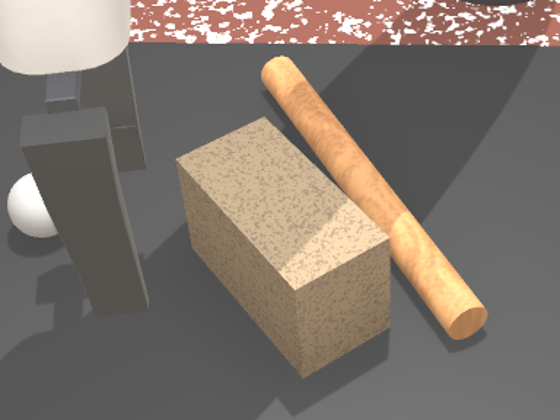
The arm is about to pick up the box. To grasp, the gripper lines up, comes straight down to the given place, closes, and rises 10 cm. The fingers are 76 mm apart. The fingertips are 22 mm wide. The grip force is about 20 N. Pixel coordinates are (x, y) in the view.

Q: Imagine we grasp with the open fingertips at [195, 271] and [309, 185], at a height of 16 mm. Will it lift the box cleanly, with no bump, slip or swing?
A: Yes.
